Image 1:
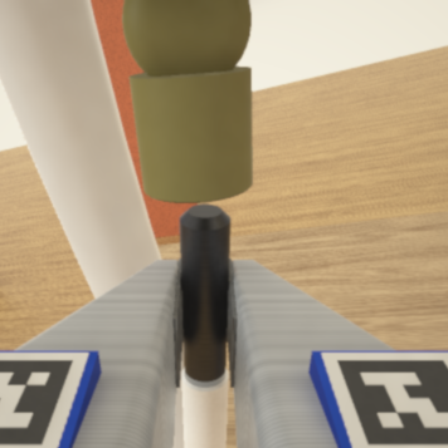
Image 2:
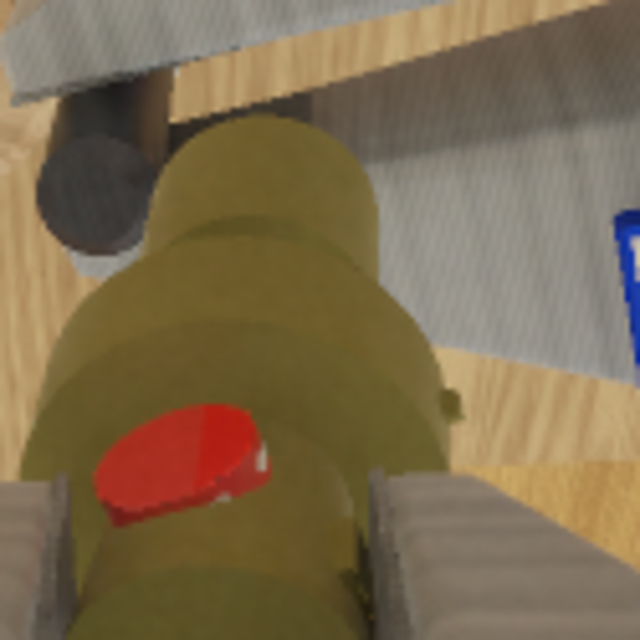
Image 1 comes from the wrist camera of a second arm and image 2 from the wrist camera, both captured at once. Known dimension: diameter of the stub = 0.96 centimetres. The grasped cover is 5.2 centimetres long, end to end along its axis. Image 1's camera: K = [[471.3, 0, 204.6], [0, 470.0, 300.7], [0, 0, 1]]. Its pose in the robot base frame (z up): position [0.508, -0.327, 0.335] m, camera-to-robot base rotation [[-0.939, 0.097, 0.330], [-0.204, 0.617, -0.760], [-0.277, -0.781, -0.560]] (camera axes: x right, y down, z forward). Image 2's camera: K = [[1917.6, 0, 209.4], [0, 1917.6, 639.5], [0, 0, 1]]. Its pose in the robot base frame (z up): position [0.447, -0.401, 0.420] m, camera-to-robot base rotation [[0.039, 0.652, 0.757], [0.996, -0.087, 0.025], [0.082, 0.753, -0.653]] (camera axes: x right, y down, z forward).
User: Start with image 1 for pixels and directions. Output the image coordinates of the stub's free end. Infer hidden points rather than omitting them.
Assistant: [205, 210]
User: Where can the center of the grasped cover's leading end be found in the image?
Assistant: [198, 186]
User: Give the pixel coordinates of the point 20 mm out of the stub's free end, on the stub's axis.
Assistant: [205, 93]
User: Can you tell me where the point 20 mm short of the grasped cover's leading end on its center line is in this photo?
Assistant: [187, 33]
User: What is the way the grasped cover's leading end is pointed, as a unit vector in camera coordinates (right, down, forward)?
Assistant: [0.06, 0.86, 0.50]
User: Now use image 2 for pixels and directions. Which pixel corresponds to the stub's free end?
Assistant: [96, 205]
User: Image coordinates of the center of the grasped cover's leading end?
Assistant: [264, 223]
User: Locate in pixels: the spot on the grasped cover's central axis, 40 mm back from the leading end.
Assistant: [229, 553]
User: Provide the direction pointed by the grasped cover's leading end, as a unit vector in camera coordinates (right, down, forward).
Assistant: [0.07, -0.62, 0.78]
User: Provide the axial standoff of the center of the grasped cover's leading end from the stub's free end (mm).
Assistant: 9 mm
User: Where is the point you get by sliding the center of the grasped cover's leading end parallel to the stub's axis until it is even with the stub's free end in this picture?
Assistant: [263, 176]
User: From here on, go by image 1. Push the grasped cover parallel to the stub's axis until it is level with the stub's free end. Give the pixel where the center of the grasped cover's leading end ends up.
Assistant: [198, 242]
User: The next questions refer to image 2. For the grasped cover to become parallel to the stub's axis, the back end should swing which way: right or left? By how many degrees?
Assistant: Right, 3°
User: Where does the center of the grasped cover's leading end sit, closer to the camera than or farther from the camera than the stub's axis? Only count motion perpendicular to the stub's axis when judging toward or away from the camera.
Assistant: Closer
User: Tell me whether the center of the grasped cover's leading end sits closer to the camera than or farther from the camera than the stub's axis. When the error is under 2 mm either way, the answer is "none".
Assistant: Closer
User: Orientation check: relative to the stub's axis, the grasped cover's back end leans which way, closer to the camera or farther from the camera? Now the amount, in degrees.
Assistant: Farther, 5°
